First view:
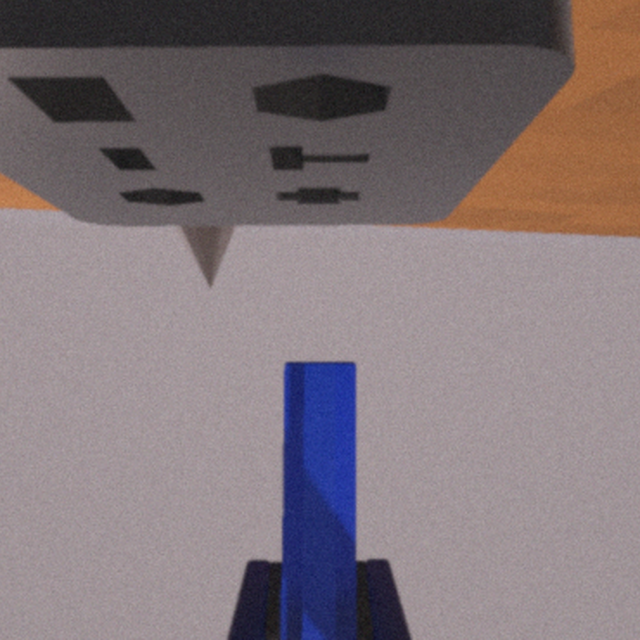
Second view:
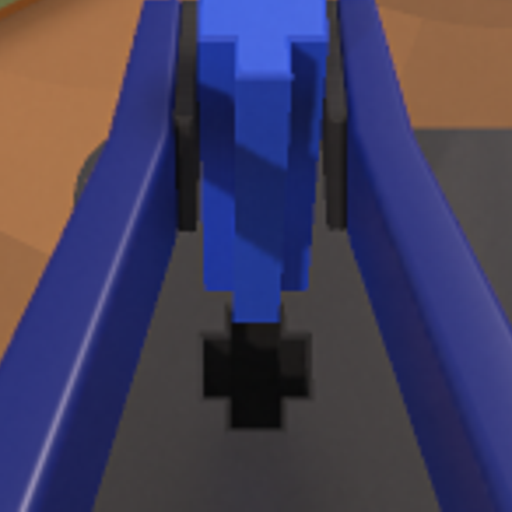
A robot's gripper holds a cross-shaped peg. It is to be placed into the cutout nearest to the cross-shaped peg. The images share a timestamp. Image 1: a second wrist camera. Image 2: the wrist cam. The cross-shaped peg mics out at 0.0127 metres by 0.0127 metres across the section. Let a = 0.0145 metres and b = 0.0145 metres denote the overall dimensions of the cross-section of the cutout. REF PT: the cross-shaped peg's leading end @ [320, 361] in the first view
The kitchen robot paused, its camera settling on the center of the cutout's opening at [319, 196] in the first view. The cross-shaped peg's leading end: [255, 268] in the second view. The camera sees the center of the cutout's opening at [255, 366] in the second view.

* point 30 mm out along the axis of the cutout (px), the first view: [320, 360]
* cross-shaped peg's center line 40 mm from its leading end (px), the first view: [318, 595]
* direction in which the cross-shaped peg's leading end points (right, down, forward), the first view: [0.01, -0.99, 0.16]
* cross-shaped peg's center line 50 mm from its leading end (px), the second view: [261, 65]
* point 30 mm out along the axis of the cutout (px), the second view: [255, 276]
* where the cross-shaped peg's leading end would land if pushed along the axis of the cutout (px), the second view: [255, 359]
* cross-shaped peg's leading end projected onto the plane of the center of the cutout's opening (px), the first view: [319, 197]
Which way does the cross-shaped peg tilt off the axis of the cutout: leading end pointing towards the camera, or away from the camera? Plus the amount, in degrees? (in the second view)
0°
